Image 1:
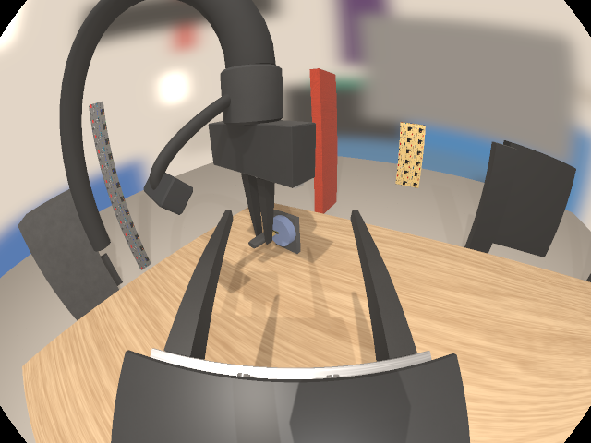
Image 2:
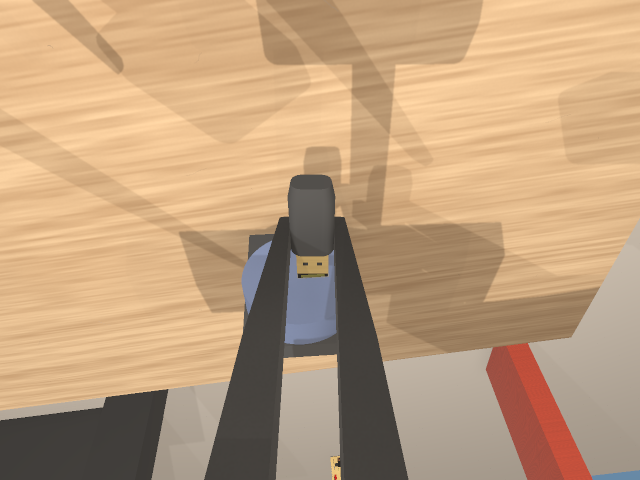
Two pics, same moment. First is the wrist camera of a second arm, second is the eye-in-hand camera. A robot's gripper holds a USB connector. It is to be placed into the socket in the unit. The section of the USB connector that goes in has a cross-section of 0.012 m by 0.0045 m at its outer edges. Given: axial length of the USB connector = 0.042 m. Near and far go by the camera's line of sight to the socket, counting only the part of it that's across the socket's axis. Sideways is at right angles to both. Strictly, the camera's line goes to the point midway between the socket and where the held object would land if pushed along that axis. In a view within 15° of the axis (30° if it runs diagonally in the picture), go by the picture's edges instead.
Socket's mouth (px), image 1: (275, 232)
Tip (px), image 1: (272, 232)
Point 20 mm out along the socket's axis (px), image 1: (266, 238)
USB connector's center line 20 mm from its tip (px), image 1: (263, 238)
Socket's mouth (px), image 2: (312, 272)
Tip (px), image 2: (312, 269)
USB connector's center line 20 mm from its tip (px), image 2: (312, 232)
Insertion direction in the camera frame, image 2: [0.00, 0.70, 0.71]
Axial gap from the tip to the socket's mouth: 6 mm
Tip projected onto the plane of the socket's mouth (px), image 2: (312, 279)
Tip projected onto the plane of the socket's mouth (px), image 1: (275, 230)
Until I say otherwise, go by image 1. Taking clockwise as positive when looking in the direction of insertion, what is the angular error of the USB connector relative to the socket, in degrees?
4°
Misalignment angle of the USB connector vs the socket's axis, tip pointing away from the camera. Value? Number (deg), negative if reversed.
0
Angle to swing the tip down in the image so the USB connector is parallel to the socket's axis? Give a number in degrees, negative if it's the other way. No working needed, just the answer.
0
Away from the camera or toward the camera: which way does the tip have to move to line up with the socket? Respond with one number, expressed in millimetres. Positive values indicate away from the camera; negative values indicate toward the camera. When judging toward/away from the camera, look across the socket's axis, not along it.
2
